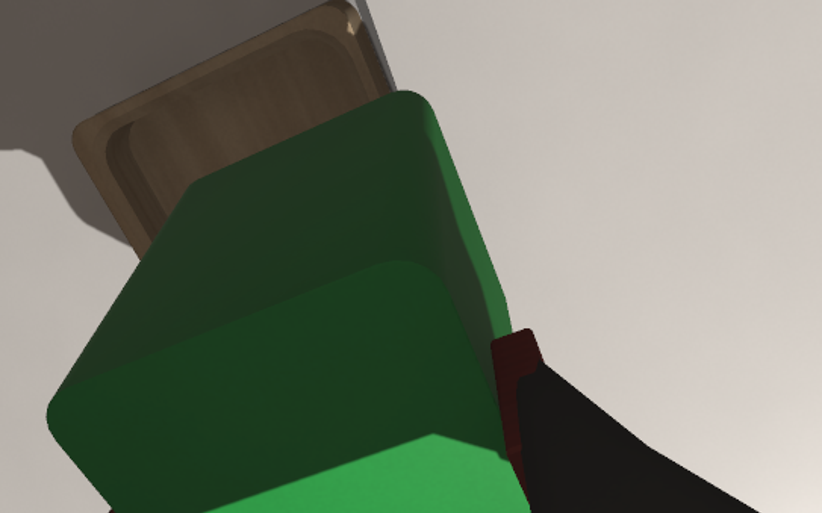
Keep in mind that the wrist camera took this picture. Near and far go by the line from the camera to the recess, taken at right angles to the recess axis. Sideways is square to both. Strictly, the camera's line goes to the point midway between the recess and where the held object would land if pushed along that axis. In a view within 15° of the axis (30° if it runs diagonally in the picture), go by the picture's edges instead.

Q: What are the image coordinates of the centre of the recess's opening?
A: [268, 216]
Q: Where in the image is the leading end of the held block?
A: [351, 259]
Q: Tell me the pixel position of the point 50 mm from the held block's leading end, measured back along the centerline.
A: [333, 384]
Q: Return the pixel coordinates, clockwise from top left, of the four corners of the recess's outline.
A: [89, 142], [328, 28], [436, 285], [220, 367]
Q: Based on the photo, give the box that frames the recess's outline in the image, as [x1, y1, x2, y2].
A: [89, 28, 436, 367]
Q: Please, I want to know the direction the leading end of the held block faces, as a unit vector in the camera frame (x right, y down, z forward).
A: [0.00, -0.60, 0.80]
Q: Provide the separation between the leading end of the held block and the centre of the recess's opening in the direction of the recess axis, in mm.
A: 9.2 mm
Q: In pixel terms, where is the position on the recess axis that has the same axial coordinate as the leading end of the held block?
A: [260, 229]
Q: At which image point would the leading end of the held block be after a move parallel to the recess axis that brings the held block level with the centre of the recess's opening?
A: [355, 245]
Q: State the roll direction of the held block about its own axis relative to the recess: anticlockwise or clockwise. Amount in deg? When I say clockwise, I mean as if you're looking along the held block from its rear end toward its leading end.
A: 0 deg
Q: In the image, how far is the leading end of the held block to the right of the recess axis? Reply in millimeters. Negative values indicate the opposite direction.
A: +19.4
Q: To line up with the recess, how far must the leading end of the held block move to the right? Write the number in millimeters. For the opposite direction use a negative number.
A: -19.4
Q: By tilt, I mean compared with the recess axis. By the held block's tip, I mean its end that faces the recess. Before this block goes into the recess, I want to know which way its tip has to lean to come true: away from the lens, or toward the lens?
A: Away from the lens
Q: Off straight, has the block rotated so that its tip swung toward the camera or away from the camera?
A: Toward the camera
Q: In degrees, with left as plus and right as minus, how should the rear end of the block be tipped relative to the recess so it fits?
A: +5°
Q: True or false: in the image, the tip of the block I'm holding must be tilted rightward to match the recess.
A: True
